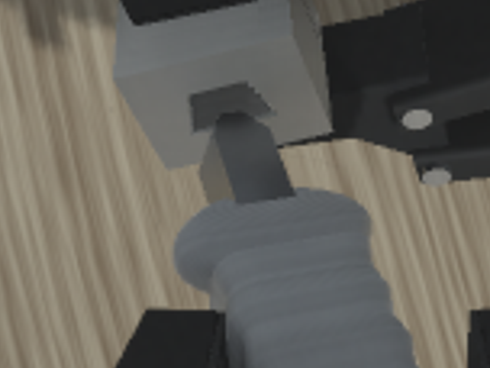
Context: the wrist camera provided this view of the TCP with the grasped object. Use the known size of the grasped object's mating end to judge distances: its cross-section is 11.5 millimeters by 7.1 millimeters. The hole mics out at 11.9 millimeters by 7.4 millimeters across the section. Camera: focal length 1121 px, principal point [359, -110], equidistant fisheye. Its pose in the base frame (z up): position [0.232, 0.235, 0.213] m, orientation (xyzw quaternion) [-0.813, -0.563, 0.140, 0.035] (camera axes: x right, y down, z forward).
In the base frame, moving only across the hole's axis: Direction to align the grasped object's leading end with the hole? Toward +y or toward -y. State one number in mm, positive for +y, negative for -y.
+0.2
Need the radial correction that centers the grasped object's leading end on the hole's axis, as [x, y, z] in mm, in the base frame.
[-1.1, 0.2, 1.4]
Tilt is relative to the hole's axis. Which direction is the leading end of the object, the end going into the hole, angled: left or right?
left
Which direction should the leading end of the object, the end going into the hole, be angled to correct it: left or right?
right
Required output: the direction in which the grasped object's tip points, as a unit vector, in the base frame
[-0.83, -0.17, -0.53]
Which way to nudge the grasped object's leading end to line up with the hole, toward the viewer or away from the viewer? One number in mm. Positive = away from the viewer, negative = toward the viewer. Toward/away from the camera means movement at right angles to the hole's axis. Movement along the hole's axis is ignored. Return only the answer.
-1.7
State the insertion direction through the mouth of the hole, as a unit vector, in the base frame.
[-0.79, 0.04, -0.61]
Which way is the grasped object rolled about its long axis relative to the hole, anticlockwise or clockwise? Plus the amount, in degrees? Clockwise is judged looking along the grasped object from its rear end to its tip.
clockwise, 23°
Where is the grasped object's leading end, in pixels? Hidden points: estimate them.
[229, 119]
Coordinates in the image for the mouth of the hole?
[225, 107]
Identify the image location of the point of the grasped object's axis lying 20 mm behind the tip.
[269, 231]
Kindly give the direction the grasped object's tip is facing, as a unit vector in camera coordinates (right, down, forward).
[-0.33, -0.57, 0.75]
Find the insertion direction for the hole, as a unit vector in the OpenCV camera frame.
[-0.11, -0.60, 0.80]
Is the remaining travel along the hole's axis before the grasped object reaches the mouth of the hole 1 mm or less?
yes
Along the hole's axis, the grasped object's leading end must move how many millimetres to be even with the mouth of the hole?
0.9 mm
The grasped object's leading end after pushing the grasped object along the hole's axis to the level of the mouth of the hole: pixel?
[229, 115]
